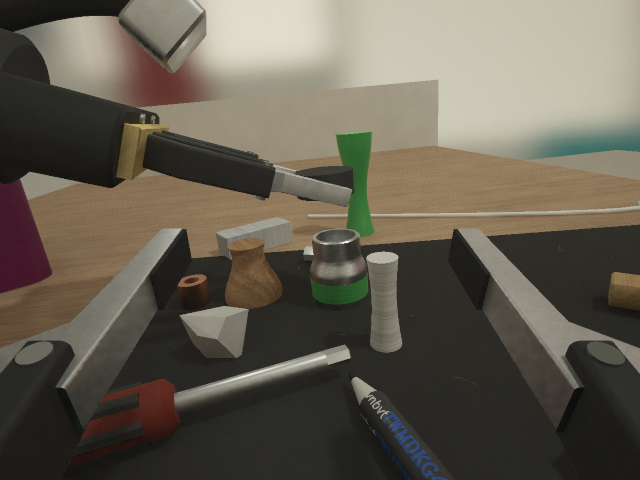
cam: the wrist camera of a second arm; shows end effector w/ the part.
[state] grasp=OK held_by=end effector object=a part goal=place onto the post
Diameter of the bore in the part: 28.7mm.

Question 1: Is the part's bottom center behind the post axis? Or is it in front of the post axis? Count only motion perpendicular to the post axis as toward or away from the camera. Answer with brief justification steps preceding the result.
Bottom at (325, 194), post at (335, 235)
Gap along the axis ≈ 20.8 mm
Pushed straight on, it lands at (328, 229)
Its miss has a component of 6.8 px away from the viewer
Scale that way ≈ 0.52 px/mm
Offset = 6.8 / 0.52 = 13.1 mm
Final answer: Behind
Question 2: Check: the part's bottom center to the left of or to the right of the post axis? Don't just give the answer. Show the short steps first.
Bottom at (325, 194), post at (335, 235)
Gap along the axis ≈ 20.8 mm
Pushed straight on, it lands at (328, 229)
Its miss has a component of 6.2 px to the left
Scale that way ≈ 1.75 px/mm
Offset = 6.2 / 1.75 = 3.5 mm
Final answer: Left
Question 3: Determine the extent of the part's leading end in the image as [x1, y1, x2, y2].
[297, 188, 354, 201]
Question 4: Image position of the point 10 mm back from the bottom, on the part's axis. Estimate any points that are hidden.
(324, 177)
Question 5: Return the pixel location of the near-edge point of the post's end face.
(336, 243)
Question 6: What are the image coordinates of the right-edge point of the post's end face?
(358, 233)
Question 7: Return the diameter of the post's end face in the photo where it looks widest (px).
46 px
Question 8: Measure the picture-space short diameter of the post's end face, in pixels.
14 px
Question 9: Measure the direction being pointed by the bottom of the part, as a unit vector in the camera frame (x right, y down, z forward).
[0.09, 0.94, 0.32]
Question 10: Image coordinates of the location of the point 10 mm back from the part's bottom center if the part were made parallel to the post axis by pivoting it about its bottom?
(324, 177)
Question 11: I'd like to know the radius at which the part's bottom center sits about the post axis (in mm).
13.6 mm
